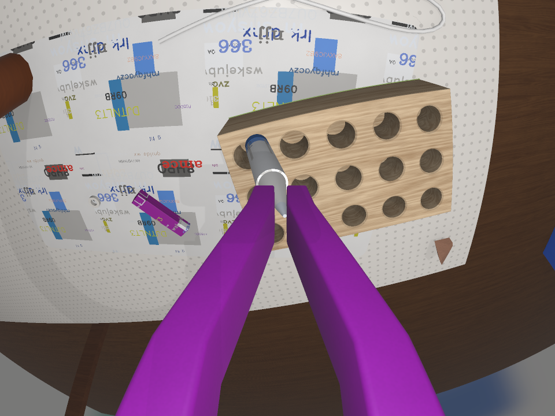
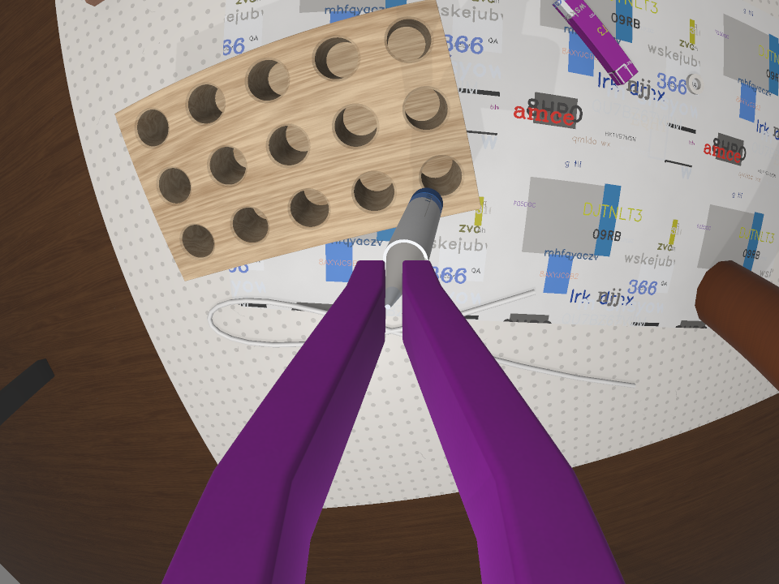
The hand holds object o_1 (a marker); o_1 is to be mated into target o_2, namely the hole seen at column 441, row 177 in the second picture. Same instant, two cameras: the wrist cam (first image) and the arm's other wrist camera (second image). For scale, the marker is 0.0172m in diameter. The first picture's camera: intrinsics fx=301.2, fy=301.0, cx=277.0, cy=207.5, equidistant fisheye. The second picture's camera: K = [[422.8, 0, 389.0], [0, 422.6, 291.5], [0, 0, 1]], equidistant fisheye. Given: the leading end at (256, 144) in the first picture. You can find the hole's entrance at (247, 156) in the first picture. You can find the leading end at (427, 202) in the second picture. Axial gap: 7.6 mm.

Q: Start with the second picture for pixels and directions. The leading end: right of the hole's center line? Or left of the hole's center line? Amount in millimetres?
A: left, 11.7 mm

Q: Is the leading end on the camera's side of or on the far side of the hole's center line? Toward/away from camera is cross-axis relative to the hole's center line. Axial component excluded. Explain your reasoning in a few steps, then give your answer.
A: The second picture: leading end at (427, 202), hole at (441, 177)
The first picture: leading end at (256, 144), hole at (247, 156)
Let g be the gap along the axis, d the offset away from the second picture's camera, and s the offset to the right in the second picture
s ≈ -11.7 mm
In the second picture it looks 9.5 mm out along the axis: 0.27 g + 0.96 d + 0.09 s = 9.5
In the first picture it looks -10.5 mm out along the axis: 0.36 g - 0.75 d + 0.56 s = -10.5
Solving: g = 7.5 mm, d = 8.9 mm
Answer: far side

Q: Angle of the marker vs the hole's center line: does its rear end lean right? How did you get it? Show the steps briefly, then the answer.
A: Leading end at (427, 202)
50 mm back along its center line: (413, 239)
If it were straight, that would be at (435, 239)
The difference has a component of 21.4 px left
At about 2.39 px/mm, that's 21.4 / 2.39 = 9.0 mm
Its rear end leans asin(9.0 / 50) = 10° that way, so its leading end points right
Answer: no
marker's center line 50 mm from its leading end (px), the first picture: (266, 169)
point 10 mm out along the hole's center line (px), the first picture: (246, 161)
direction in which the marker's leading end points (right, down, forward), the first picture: [-0.18, -0.48, 0.86]
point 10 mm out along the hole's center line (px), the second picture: (444, 181)
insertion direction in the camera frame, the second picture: [0.01, -0.50, 0.87]
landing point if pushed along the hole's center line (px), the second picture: (426, 198)
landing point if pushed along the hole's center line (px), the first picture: (257, 141)
